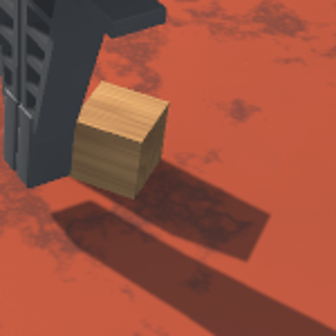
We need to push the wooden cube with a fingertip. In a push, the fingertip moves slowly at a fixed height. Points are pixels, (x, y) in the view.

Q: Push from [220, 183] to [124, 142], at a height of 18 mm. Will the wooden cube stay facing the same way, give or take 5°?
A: No.
